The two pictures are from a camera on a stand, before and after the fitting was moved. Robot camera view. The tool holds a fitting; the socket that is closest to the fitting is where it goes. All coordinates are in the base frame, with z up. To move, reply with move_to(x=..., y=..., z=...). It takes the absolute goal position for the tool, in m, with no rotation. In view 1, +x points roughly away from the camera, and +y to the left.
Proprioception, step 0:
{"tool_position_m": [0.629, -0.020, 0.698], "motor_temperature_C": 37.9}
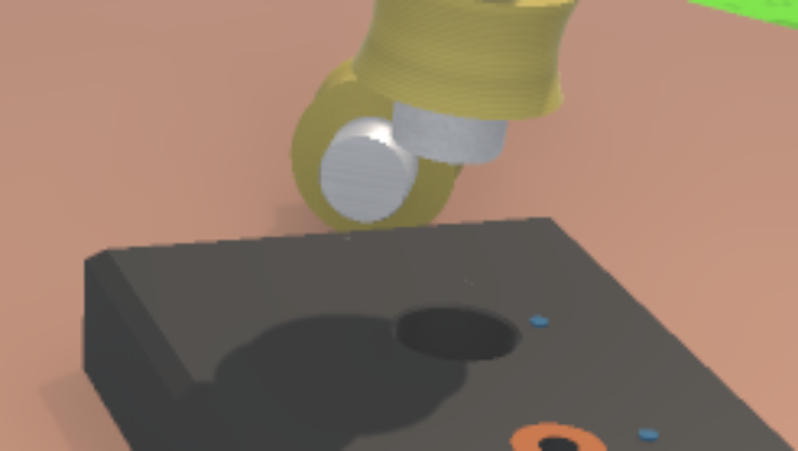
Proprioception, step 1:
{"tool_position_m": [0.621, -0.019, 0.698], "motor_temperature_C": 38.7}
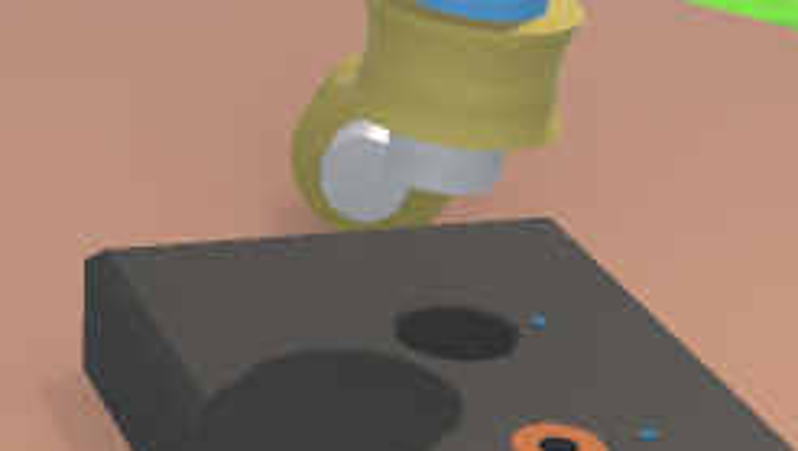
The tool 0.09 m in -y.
move_to(x=0.621, y=-0.109, z=0.698)
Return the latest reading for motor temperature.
38.7 C
